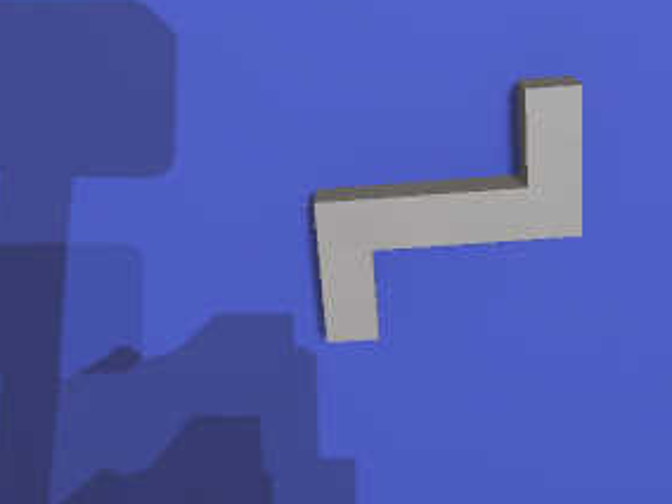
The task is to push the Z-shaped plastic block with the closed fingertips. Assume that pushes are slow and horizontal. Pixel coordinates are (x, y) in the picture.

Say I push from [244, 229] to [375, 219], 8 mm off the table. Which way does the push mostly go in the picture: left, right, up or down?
right

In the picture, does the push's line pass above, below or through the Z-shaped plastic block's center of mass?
Through it

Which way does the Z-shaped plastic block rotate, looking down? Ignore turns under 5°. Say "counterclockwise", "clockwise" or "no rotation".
no rotation
